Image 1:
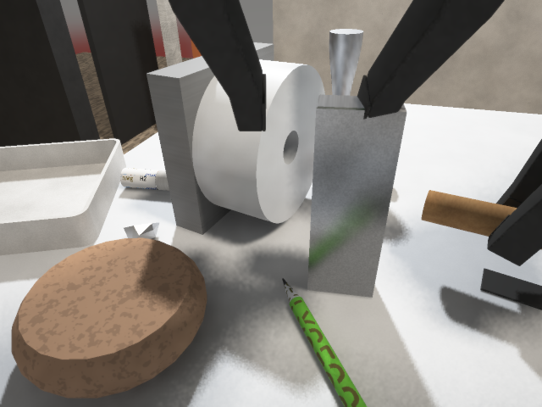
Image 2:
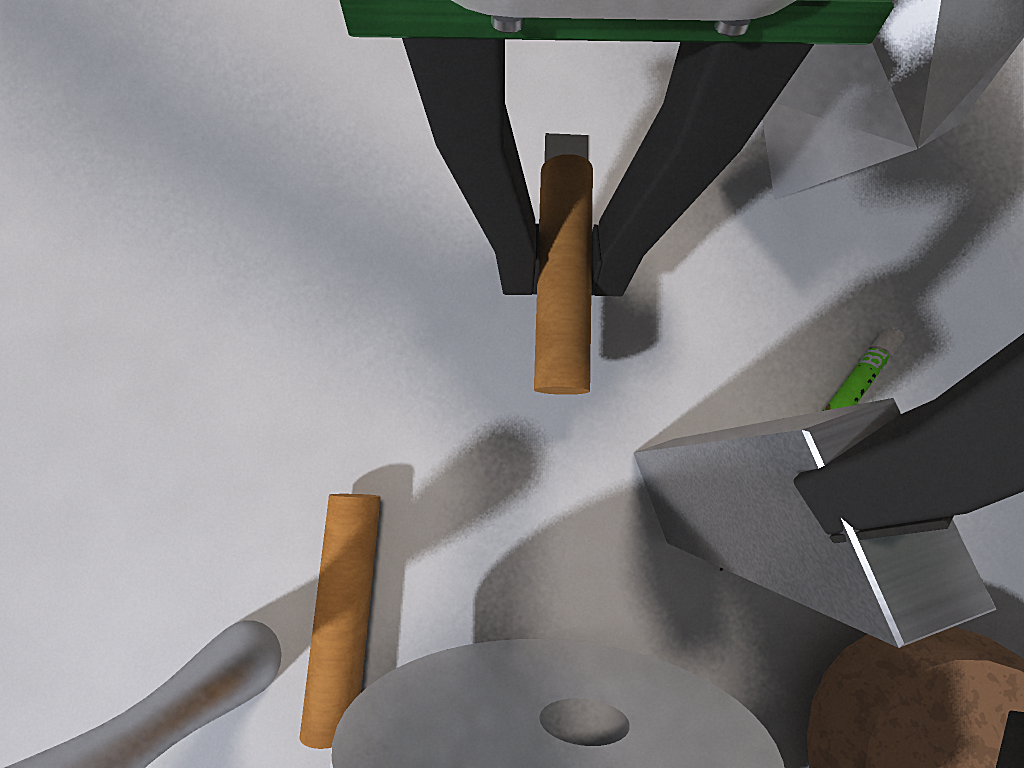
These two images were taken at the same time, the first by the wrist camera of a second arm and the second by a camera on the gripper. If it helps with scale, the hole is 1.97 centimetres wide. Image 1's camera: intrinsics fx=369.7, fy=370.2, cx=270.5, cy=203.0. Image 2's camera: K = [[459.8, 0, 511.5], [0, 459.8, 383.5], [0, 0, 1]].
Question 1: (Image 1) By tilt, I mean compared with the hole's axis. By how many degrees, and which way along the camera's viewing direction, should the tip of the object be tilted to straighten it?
2° toward the camera
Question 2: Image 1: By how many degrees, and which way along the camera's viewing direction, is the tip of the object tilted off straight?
2° away from the camera
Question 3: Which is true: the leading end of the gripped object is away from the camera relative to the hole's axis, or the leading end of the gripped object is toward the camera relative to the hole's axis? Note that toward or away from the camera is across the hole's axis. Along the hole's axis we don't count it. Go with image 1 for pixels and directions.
Away
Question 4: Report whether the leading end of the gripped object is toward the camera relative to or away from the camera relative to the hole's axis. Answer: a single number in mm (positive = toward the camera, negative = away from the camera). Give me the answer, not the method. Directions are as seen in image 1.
-10.4
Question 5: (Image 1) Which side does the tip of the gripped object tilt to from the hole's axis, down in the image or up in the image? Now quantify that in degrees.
Down, 1 deg
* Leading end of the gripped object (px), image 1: (425, 205)
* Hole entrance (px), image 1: (291, 147)
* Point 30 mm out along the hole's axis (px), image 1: (341, 158)
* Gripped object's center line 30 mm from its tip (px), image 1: (491, 219)
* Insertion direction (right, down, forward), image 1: [-0.87, -0.25, 0.41]
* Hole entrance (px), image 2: (583, 719)
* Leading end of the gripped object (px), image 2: (561, 390)
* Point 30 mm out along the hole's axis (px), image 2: (581, 575)
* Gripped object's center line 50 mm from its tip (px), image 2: (565, 228)
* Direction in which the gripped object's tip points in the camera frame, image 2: [-0.04, 0.99, -0.15]
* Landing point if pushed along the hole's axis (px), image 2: (564, 683)
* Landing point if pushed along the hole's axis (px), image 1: (292, 172)
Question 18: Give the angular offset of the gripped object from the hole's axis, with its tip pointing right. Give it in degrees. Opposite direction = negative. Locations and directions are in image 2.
-2
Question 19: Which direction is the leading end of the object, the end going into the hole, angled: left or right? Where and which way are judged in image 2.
left
